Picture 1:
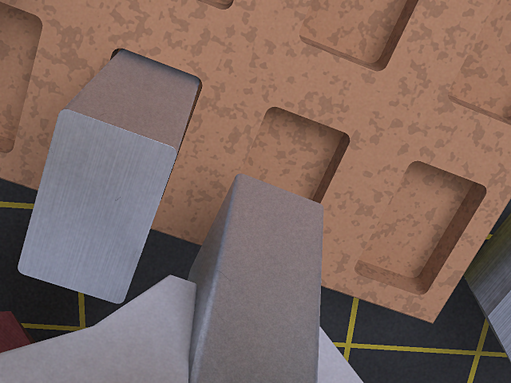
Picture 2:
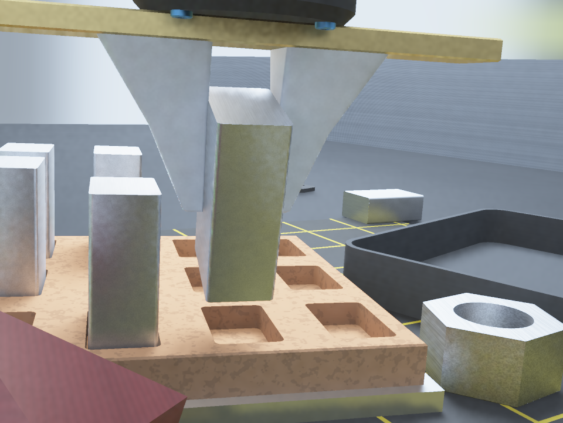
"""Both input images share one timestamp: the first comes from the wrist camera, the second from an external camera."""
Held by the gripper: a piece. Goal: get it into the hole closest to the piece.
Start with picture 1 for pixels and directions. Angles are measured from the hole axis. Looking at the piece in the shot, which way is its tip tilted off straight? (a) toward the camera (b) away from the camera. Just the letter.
a
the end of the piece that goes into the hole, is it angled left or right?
right
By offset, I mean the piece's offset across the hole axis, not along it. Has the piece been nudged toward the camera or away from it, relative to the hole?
Away from it
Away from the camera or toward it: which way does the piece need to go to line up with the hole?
toward
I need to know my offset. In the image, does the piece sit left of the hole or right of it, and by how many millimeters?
Left of it, 7.1 mm
